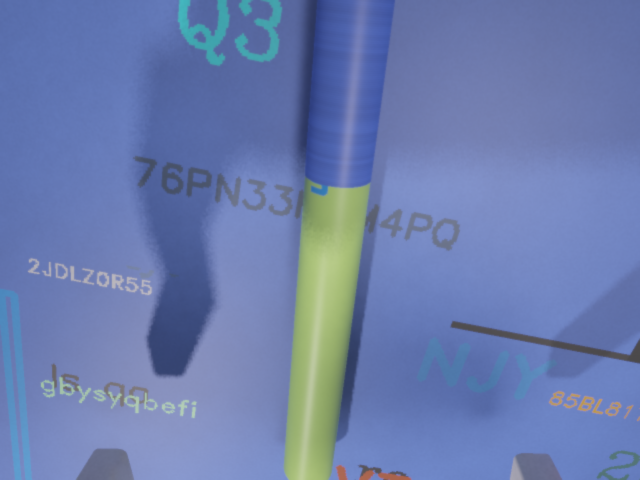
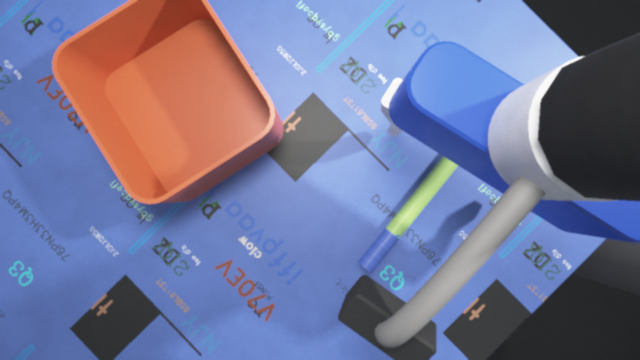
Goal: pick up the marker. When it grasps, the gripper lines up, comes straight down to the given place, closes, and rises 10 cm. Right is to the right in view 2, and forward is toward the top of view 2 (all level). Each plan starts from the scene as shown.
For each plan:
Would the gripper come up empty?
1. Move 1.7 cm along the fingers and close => No.
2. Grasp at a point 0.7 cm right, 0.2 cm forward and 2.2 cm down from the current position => No.
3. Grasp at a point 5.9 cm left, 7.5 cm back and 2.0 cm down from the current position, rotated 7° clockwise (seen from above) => No.
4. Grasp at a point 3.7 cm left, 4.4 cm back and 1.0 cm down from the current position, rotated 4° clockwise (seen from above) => Yes.
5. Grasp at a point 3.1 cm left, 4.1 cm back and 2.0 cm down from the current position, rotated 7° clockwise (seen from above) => No.
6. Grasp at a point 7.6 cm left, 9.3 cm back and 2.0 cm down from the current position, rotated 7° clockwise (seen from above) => No.
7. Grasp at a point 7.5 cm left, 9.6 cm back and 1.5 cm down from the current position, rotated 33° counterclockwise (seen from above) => Yes.
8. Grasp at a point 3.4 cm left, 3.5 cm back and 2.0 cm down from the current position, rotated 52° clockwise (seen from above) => No.
